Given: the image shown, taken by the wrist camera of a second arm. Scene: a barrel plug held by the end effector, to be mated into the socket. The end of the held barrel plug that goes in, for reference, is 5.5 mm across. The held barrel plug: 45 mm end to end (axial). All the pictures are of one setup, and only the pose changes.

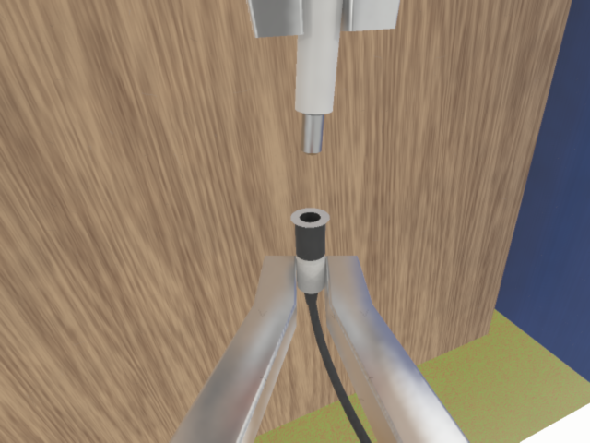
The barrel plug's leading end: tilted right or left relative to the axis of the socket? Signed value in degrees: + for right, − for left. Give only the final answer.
-4
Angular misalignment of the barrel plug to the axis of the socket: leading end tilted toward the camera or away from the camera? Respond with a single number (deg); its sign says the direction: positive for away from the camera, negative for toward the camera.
1
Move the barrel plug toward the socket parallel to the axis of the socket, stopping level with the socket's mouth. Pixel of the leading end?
(311, 213)

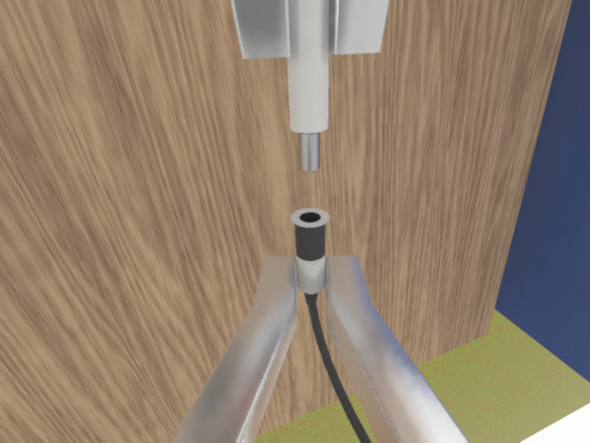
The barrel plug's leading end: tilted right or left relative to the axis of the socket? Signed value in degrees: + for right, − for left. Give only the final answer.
0
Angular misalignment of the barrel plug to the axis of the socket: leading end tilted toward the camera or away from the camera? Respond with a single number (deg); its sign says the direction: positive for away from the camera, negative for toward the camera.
0
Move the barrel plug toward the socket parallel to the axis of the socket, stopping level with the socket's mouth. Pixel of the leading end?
(310, 217)

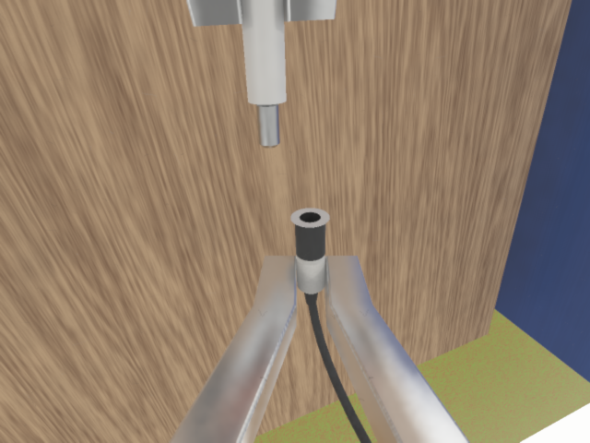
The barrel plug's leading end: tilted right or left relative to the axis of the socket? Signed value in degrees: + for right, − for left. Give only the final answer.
-1
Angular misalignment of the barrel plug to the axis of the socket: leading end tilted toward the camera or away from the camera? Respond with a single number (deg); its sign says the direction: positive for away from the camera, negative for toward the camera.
-1
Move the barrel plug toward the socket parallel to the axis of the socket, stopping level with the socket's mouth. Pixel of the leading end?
(274, 214)

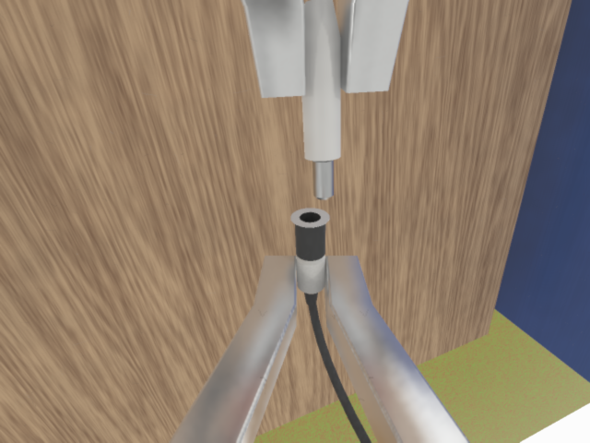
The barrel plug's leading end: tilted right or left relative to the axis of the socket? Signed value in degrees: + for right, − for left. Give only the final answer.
2
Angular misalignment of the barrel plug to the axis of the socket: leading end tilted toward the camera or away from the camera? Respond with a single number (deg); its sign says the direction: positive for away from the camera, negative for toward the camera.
-7
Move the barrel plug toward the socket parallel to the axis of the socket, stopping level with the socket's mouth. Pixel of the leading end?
(323, 219)

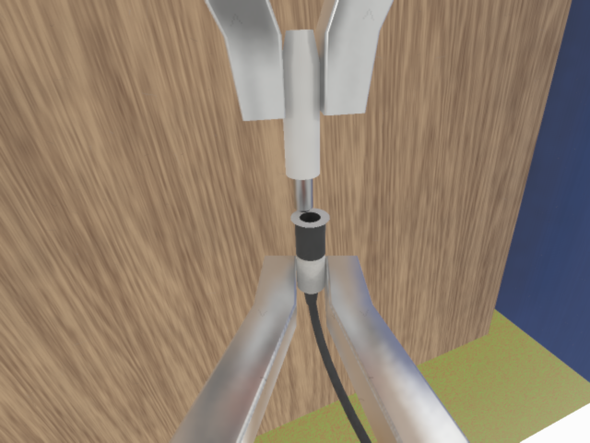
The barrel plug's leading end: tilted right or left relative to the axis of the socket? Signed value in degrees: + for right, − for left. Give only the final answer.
0
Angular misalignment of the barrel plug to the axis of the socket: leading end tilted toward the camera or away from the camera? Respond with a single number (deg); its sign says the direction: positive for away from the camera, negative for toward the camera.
0
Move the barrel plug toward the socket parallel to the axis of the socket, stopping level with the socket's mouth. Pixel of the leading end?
(303, 213)
